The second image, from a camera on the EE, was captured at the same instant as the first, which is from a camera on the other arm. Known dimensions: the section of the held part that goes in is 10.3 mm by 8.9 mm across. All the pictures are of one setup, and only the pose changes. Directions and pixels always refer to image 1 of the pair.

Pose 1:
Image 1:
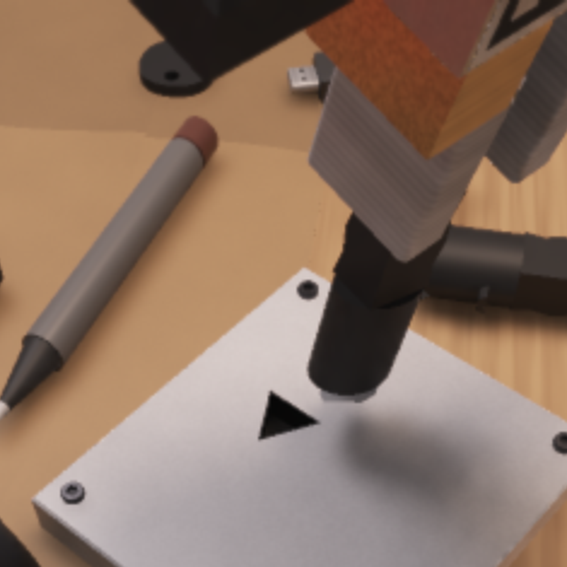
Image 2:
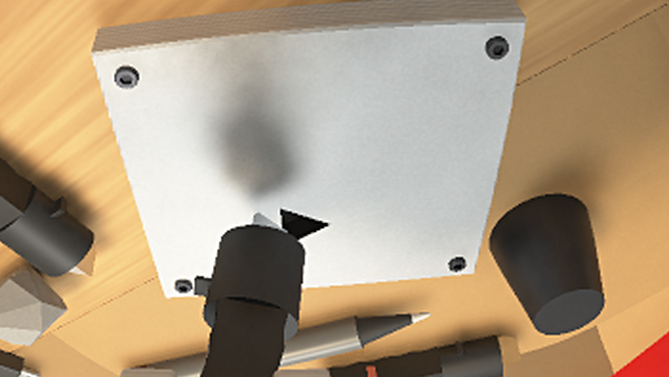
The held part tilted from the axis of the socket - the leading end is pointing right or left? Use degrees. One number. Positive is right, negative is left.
-10
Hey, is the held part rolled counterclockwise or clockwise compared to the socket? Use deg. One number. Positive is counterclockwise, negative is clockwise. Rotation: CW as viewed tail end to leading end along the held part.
-13
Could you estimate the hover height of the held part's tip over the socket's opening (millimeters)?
7 mm

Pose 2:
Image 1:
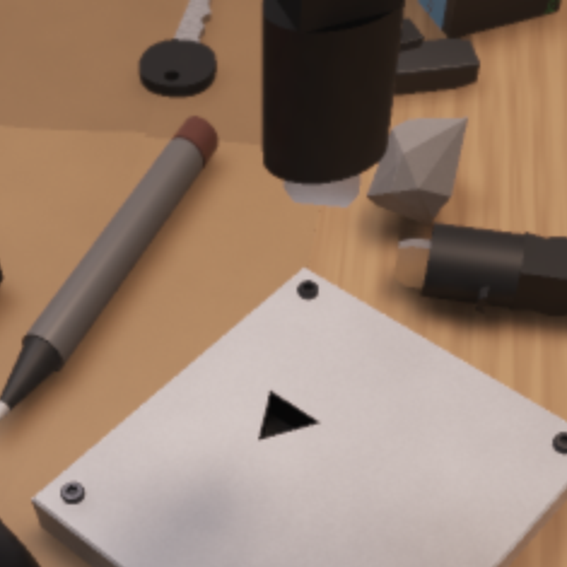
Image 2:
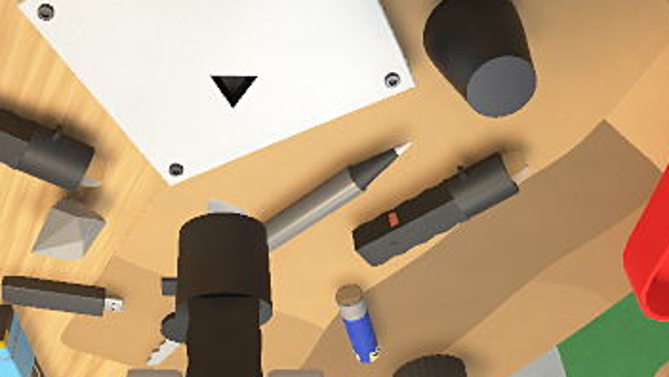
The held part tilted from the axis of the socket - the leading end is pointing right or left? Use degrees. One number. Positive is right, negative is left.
0
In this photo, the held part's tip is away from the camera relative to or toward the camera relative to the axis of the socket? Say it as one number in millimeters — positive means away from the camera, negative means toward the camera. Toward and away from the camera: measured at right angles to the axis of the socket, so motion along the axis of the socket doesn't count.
-4
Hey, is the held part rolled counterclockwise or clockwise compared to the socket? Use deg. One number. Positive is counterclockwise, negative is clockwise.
-29
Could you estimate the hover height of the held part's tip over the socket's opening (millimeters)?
50 mm

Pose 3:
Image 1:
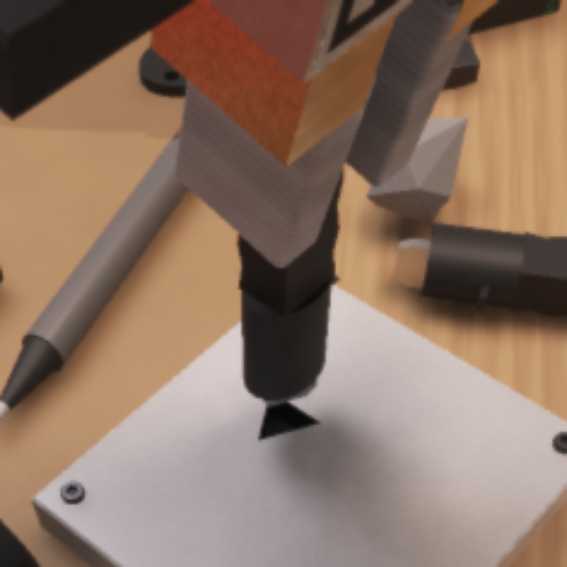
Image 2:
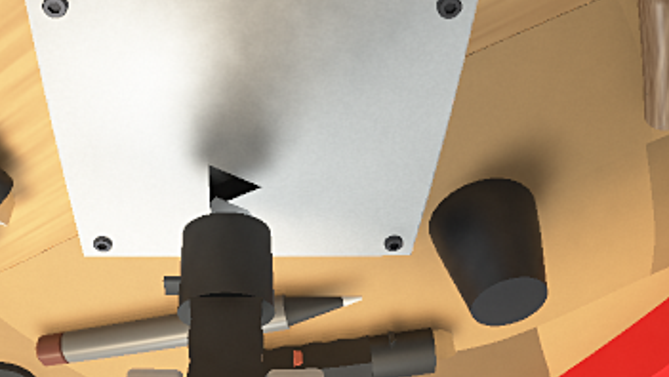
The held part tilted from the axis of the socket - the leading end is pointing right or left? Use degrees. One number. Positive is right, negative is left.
0
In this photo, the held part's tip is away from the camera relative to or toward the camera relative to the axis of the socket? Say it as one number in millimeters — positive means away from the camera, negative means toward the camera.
0
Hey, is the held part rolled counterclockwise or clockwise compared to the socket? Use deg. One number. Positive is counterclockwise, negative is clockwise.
0
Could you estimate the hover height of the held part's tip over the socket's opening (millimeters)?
7 mm

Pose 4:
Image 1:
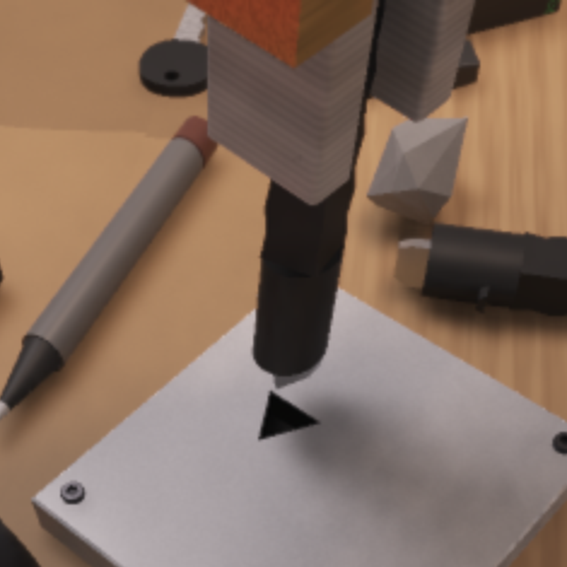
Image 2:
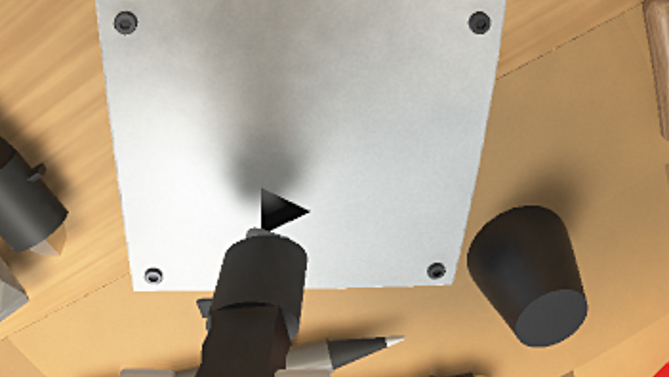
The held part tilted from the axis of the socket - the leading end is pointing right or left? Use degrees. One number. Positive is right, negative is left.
-5
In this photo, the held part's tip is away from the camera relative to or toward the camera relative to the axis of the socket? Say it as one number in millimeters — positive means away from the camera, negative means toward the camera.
3
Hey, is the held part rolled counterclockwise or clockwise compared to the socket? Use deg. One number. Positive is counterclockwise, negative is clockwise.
14
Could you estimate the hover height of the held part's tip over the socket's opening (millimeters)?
8 mm

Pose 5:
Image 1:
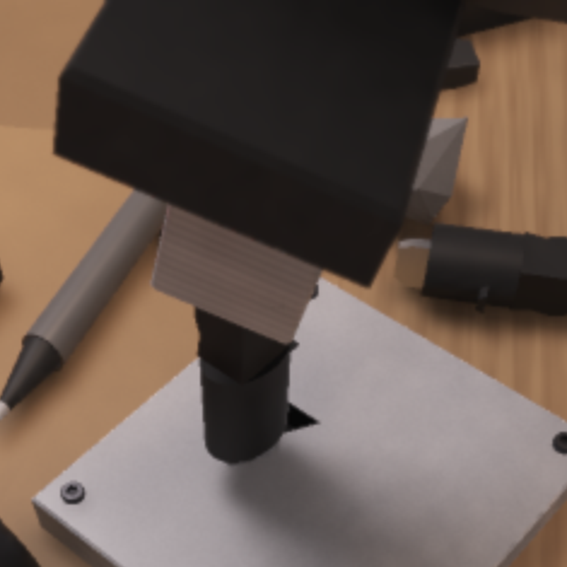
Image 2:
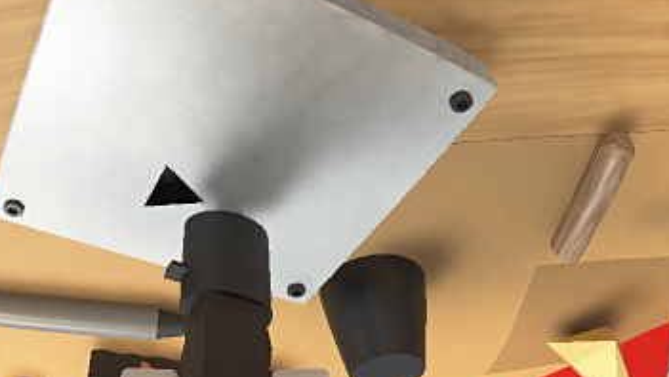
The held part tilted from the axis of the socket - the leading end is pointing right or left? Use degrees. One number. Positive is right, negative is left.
-1
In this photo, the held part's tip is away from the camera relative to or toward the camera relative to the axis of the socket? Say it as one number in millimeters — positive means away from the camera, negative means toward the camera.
-9
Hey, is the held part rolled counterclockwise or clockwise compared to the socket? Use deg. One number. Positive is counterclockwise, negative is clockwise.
0
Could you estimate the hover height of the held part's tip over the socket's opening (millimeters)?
1 mm
